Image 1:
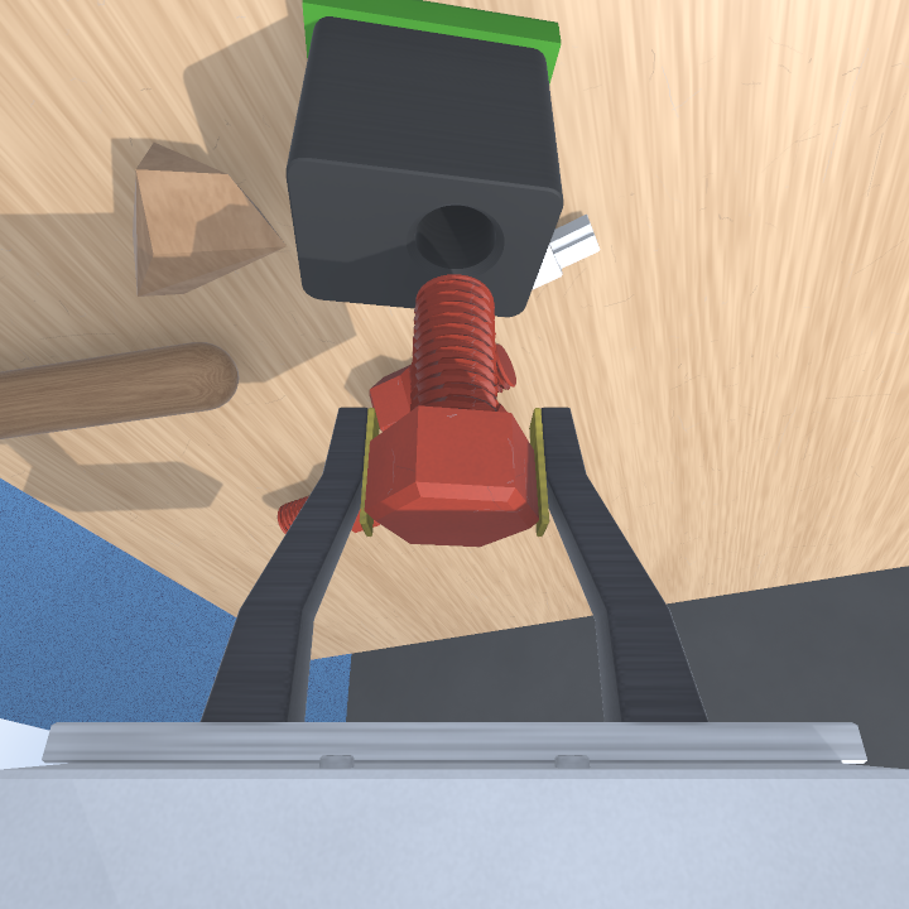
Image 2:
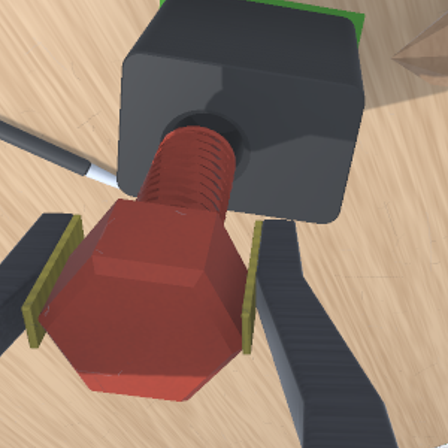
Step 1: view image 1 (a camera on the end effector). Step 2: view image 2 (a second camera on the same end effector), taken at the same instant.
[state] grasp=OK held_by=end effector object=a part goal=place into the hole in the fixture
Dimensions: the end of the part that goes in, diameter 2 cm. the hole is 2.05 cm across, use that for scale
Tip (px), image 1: (454, 301)
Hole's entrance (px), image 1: (455, 245)
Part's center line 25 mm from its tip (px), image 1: (454, 385)
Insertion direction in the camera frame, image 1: [0.00, -0.90, 0.44]
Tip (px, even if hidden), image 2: (197, 158)
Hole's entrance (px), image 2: (205, 150)
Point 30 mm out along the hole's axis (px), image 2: (184, 216)
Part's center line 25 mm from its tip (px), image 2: (177, 220)
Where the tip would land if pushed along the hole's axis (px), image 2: (205, 132)
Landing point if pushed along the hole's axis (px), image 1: (454, 261)
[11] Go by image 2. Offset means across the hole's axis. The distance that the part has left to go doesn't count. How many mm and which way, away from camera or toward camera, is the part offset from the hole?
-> 5 mm toward the camera.
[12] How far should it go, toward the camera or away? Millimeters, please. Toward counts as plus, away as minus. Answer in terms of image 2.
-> -5 mm
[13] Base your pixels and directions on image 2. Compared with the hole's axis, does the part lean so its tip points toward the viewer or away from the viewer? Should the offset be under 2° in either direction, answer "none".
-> none
